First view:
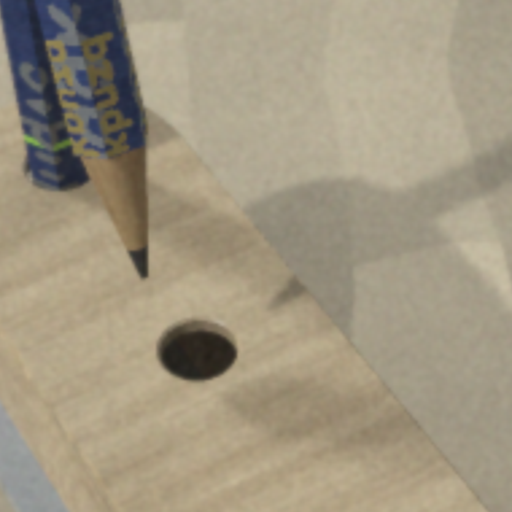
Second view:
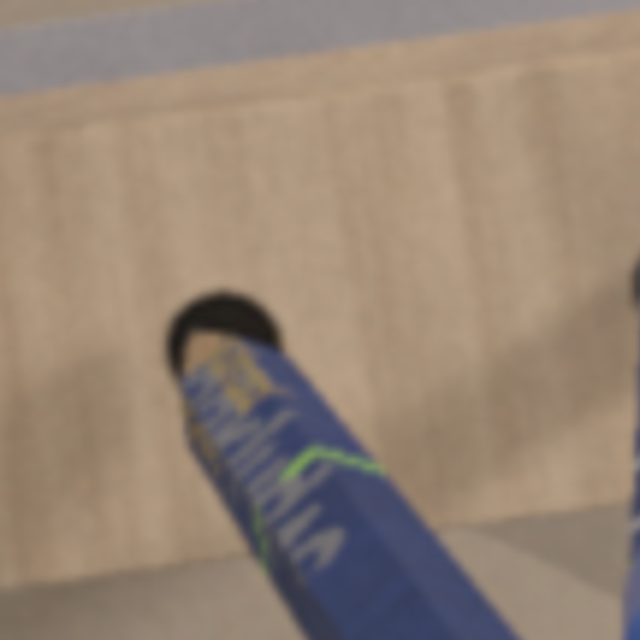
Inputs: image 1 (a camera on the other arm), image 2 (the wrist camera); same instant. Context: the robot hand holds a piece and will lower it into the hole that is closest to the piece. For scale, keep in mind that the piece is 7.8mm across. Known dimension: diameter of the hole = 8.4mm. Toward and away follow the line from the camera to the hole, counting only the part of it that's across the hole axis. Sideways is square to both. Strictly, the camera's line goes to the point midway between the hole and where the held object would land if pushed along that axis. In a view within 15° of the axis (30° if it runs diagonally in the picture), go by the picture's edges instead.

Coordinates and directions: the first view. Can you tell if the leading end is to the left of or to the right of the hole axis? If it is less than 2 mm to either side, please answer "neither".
Left

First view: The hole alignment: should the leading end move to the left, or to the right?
Right

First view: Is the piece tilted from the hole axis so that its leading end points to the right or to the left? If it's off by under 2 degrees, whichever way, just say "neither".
Right

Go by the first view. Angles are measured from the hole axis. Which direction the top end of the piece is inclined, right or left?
It is inclined to the left.

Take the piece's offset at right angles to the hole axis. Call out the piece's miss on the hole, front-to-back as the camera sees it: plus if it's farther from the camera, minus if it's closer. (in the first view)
-1 mm

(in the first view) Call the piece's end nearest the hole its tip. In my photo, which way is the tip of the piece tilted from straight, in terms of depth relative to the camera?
Toward the camera

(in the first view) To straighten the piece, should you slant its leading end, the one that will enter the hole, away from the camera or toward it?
away
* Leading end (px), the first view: (144, 276)
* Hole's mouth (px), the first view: (198, 348)
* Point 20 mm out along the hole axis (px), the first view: (186, 214)
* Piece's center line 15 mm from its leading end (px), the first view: (110, 137)
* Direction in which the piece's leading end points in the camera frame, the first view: [0.15, 0.82, 0.56]
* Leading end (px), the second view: (194, 337)
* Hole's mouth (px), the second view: (221, 353)
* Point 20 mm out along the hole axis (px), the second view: (167, 447)
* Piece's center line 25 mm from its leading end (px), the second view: (275, 452)
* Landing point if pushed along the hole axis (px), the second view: (227, 284)
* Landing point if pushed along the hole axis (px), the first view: (154, 360)
